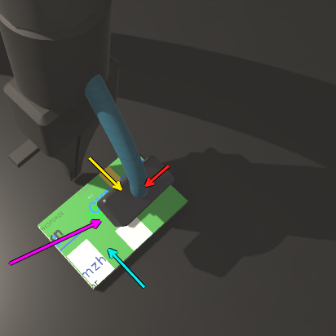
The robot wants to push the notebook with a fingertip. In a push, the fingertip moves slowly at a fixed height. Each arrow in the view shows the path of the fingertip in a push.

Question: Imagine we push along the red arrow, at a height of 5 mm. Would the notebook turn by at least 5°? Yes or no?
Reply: No
